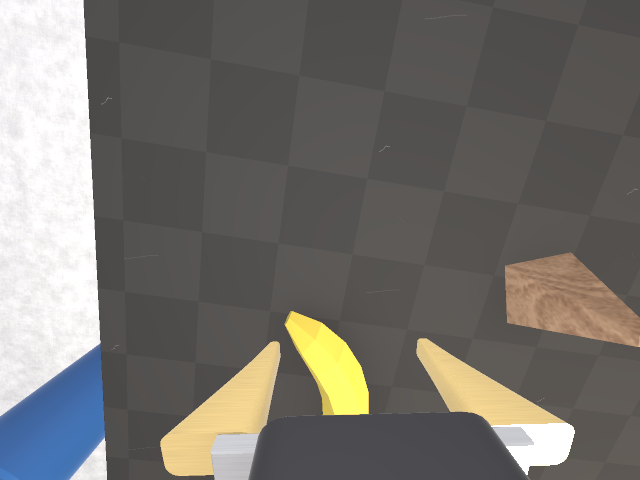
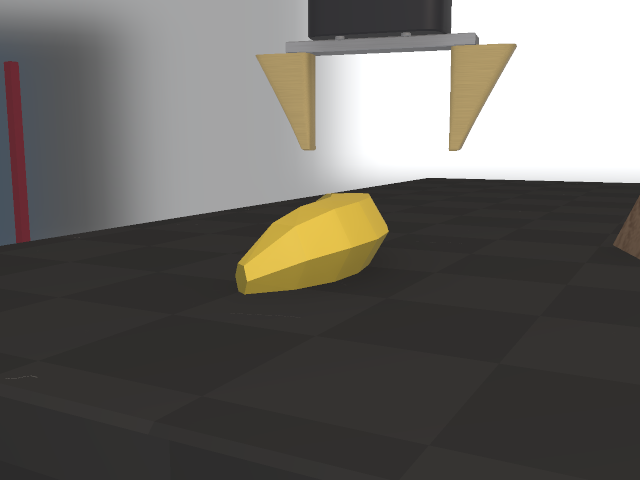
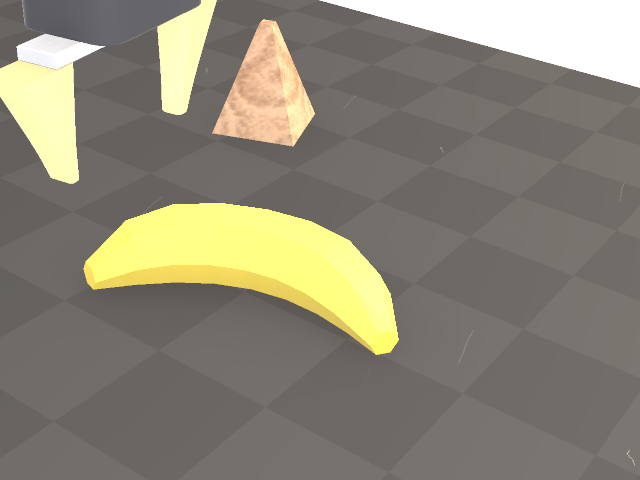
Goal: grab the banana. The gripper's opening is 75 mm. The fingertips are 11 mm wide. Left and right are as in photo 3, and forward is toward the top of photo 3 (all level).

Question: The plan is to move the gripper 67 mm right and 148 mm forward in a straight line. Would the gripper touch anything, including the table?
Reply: Yes
